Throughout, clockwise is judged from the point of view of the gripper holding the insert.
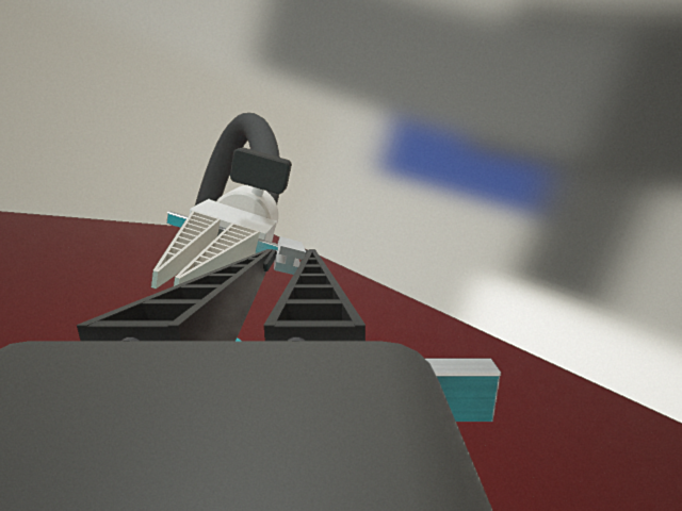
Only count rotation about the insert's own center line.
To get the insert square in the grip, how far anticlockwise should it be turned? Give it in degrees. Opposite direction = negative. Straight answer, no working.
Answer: +16
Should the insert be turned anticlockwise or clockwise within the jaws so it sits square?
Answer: Anticlockwise
